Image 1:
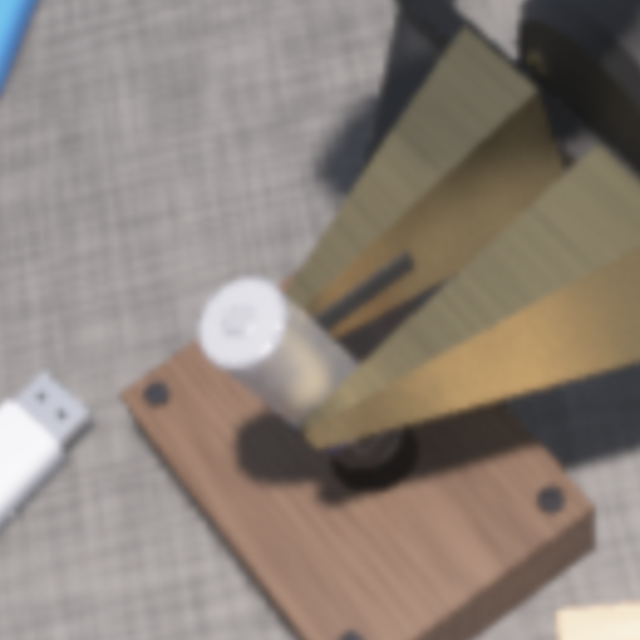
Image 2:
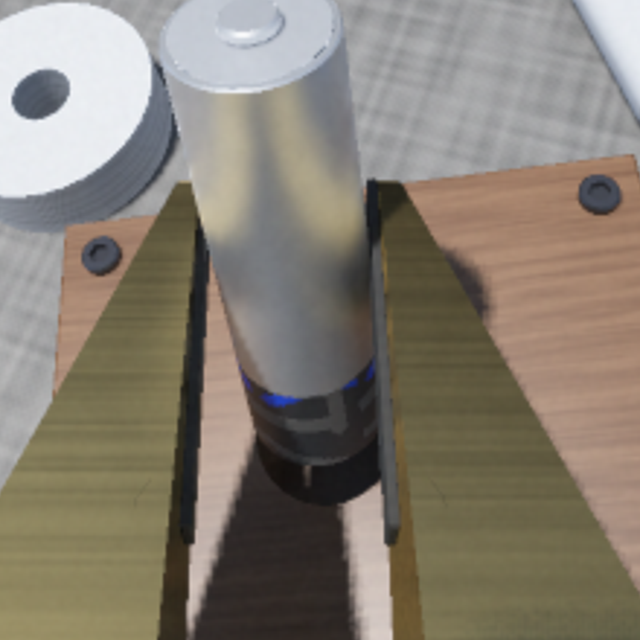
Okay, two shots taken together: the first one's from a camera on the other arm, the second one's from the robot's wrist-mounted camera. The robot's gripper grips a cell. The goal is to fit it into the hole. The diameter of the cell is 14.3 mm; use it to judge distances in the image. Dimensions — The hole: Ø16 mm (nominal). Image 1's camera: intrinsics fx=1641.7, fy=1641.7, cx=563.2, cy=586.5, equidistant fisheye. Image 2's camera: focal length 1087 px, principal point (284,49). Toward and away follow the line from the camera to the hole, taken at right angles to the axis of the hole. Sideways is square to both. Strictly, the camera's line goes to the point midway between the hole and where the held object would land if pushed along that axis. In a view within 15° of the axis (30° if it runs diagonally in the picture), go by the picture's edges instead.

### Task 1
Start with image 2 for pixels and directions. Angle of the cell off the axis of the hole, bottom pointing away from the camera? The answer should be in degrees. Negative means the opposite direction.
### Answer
-13.5
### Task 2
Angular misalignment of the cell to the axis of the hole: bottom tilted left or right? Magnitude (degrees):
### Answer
Left, 8.8 deg
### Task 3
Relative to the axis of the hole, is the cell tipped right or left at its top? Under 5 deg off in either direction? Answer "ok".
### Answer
Right
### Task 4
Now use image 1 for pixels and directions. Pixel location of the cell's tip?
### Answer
(366,428)
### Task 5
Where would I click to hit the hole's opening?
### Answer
(373,453)
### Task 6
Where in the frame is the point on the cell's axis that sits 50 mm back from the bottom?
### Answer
(241,321)
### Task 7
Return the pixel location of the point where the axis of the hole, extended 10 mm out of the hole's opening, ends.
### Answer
(366,428)
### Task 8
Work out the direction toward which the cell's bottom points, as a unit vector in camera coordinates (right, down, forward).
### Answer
[0.26, 0.22, 0.94]
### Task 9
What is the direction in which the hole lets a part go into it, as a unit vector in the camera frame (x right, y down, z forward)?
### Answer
[0.01, 0.36, 0.93]
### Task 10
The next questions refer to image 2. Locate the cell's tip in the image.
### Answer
(318,404)
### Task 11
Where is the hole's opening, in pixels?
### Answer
(326,429)
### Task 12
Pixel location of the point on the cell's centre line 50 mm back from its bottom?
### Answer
(249,27)
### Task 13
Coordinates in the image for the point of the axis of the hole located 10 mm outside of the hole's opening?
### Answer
(312,401)
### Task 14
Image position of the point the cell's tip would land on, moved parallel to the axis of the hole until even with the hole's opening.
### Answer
(330,429)
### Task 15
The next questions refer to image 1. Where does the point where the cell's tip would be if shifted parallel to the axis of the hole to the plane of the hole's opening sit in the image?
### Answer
(372,451)
